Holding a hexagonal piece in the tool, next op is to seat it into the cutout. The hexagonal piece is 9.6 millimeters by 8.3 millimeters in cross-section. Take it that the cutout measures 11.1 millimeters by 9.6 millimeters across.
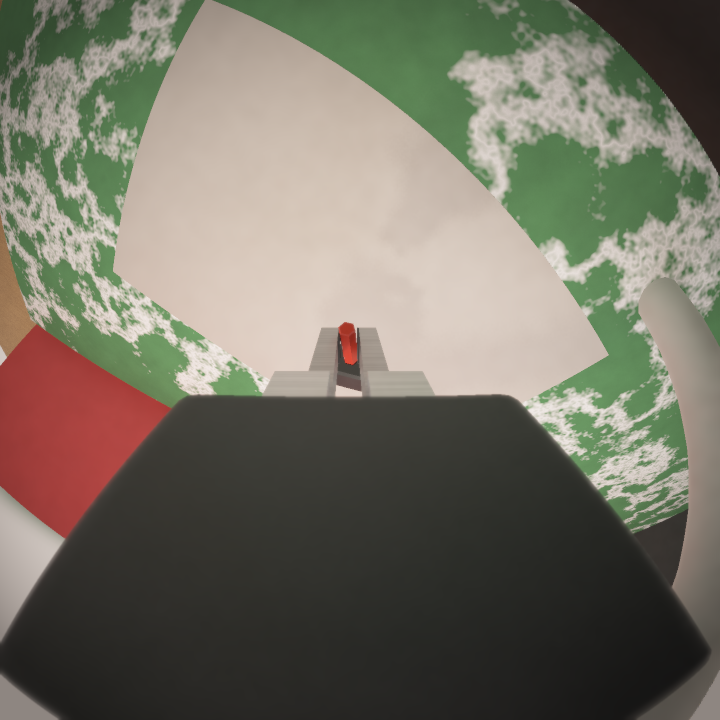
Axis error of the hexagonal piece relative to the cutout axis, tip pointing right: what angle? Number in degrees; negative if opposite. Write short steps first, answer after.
Tip at x=351, y=358
30 mm back along its center line: x=347, y=332
If it were straight, that would be at x=352, y=327
The difference has a component of 4.6 px left
At about 1.86 px/mm, that's 4.6 / 1.86 = 2.5 mm
Its back end leans asin(2.5 / 30) = 5° that way, so its tip points right
=> +5

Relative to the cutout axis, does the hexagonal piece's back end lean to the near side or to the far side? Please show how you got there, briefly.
If it were straight, the hexagonal piece would be seen about 34° from end-on
It's seen about 28° from end-on
Its back end leans 34 - 28 = 6° to the near side, so its tip points to the far side
=> Near side

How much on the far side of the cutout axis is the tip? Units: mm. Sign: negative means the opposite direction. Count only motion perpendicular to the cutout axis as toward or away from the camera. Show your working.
Tip at x=351, y=358, cutout at x=351, y=358
Gap along the axis ≈ 21.4 mm
Pushed straight in, it lands at x=350, y=376
Its miss has a component of 17.2 px to the near side
Scale that way ≈ 1.24 px/mm
Offset = 17.2 / 1.24 = 13.9 mm
=> -13.9

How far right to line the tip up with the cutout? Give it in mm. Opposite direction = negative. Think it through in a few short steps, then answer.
Tip at x=351, y=358, cutout at x=351, y=358
Gap along the axis ≈ 21.4 mm
Pushed straight in, it lands at x=350, y=376
Its miss has a component of 0.1 px left
Scale that way ≈ 1.47 px/mm
Offset = 0.1 / 1.47 = 0.1 mm
=> +0.1
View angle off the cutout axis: 34°
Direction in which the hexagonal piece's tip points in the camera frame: [0.04, 0.45, 0.89]
